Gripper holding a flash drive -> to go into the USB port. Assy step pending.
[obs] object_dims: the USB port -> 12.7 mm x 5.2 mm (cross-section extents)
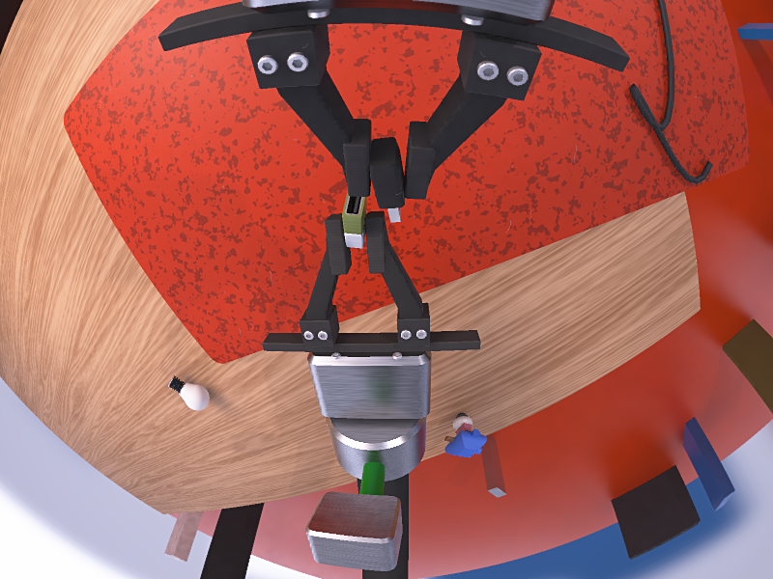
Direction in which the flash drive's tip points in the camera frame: [0.16, 0.44, 0.89]

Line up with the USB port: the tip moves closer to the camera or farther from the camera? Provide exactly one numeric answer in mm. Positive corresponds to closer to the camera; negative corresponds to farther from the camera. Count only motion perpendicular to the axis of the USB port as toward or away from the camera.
-5
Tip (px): (396, 211)
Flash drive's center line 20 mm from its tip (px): (389, 179)
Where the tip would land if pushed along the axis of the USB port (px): (396, 212)

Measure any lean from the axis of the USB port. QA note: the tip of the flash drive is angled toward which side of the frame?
Right

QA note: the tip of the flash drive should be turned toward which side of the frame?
Left

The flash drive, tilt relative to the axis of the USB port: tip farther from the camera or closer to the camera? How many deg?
1° closer

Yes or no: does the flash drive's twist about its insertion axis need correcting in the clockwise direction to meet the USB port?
Yes

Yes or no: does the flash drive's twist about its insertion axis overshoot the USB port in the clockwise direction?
No
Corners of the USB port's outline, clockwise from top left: (351, 191), (362, 192), (358, 214), (346, 213)
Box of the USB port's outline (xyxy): [346, 191, 362, 214]

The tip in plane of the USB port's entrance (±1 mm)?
Yes
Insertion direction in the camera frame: [-0.03, 0.42, 0.91]
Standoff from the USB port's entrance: 1 mm
